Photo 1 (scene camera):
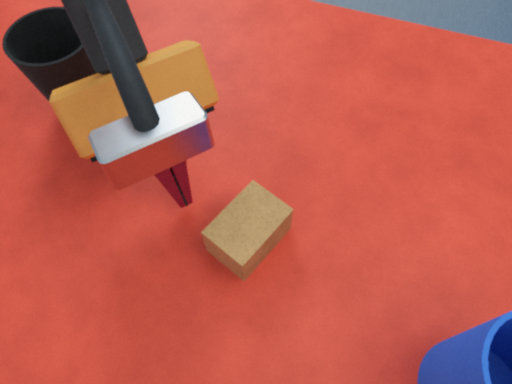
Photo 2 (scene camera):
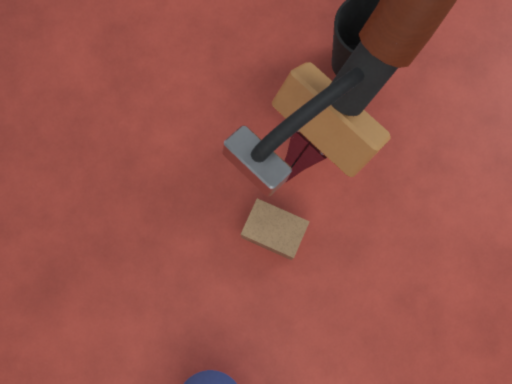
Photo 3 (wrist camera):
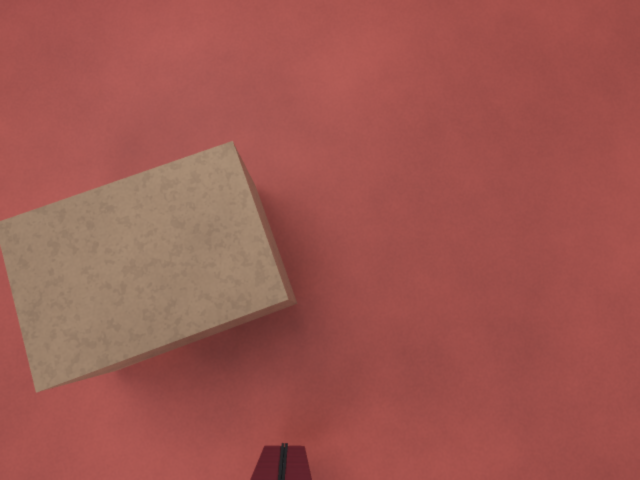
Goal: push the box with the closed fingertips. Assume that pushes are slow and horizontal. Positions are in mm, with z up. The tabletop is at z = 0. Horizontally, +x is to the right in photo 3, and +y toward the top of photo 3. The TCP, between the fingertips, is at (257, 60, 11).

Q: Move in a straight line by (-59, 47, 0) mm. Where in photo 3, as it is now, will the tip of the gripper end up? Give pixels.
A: (91, 293)

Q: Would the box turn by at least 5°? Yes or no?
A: Yes

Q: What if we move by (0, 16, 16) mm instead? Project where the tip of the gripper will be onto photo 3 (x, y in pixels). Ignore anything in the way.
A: (281, 413)

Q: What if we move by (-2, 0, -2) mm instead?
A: (278, 458)
